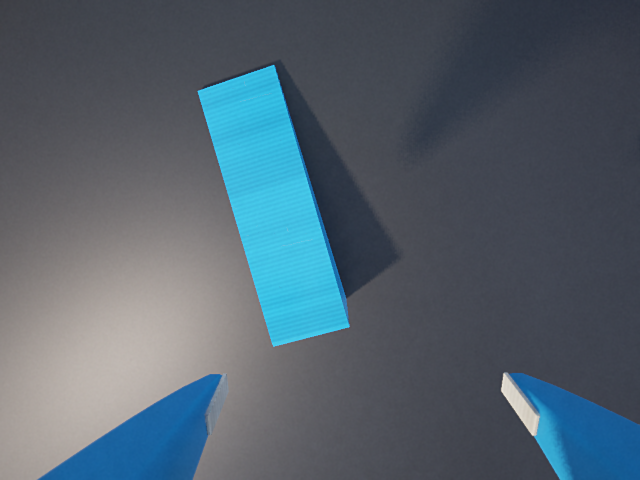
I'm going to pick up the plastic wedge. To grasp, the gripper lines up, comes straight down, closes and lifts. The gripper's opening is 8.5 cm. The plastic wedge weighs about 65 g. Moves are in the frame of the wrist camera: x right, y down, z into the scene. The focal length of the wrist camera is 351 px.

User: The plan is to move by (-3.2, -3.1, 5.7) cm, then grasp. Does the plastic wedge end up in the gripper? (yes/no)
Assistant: yes

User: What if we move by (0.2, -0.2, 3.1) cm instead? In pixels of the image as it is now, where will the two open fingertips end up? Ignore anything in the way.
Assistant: (252, 346) and (465, 345)

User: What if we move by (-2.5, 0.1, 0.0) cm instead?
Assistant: (149, 384) and (421, 384)

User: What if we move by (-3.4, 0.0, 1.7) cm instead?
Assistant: (146, 363) and (382, 362)

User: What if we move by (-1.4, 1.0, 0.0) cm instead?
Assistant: (184, 413) and (457, 413)

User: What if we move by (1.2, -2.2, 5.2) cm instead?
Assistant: (283, 289) and (468, 287)

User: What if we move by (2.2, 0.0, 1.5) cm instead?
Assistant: (301, 365) and (543, 364)

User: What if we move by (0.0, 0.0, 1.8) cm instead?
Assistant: (241, 361) and (475, 360)

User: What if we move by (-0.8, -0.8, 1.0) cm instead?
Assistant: (213, 347) and (463, 345)
